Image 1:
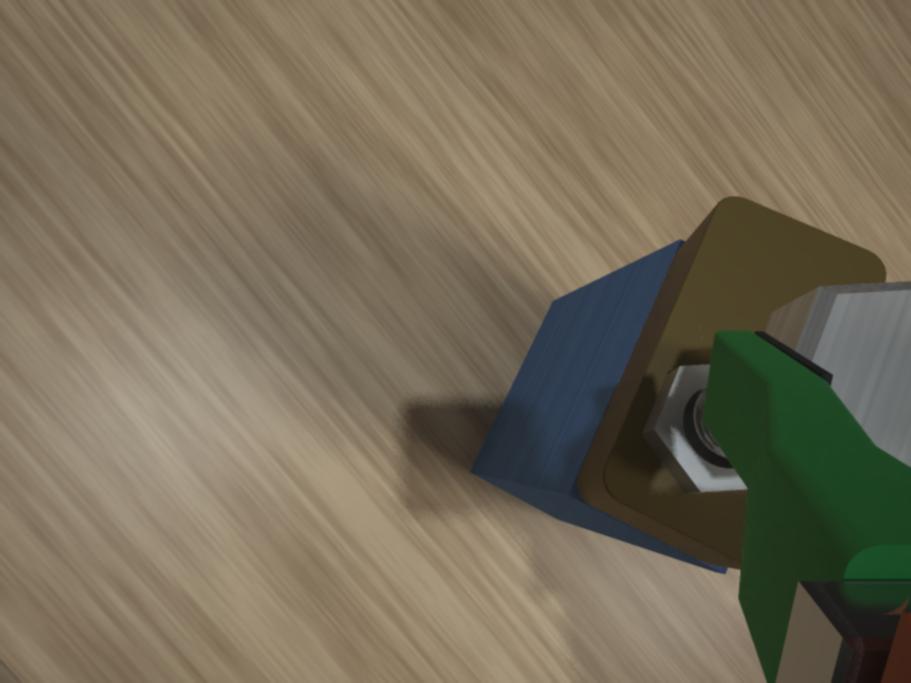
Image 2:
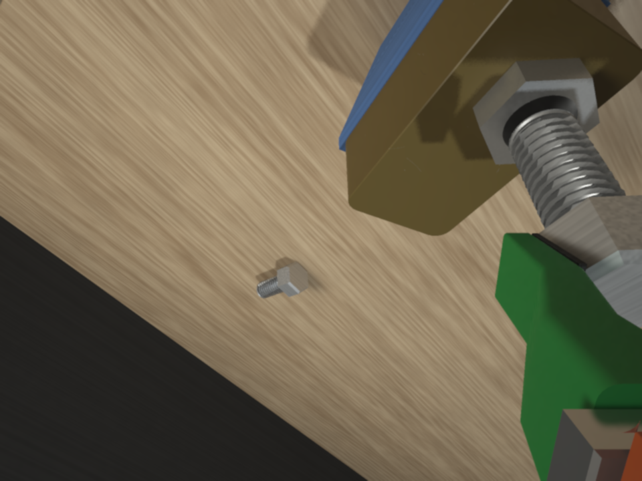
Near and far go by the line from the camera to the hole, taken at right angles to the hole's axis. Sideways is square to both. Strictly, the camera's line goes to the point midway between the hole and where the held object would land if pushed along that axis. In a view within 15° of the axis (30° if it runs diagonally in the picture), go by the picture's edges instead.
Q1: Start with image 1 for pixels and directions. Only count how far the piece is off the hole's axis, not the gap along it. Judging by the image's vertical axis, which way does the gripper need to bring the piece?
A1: Down
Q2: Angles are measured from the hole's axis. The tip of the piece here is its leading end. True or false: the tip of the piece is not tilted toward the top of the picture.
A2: False
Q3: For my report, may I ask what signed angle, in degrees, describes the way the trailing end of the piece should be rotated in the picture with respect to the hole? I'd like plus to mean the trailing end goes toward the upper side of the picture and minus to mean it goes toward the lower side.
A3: +3°
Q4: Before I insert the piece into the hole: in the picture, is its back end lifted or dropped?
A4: Dropped
